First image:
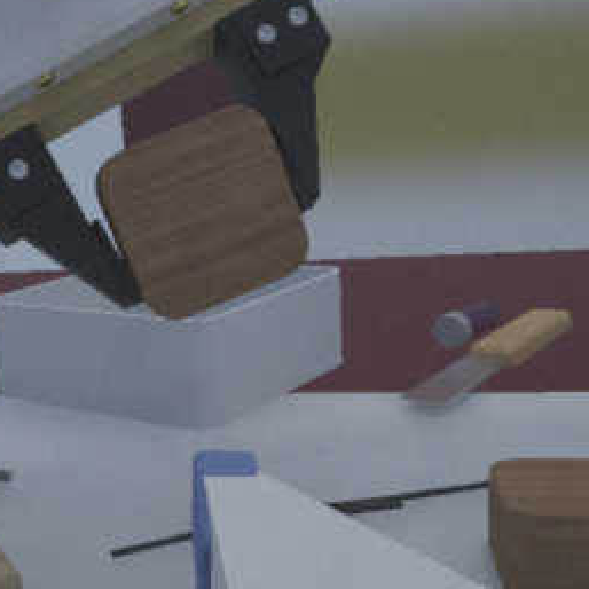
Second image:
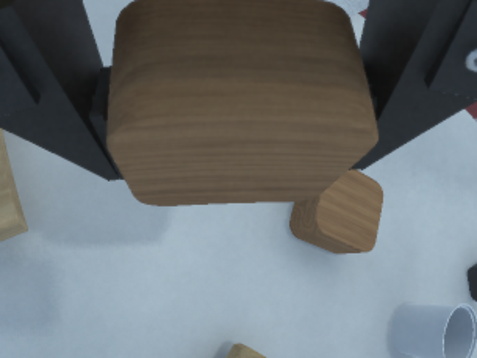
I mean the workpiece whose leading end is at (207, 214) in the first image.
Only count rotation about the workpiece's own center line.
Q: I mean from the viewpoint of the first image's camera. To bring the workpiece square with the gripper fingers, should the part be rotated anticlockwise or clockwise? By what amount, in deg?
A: anticlockwise, 6 degrees
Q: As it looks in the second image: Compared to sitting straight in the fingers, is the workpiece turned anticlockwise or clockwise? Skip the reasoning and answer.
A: clockwise
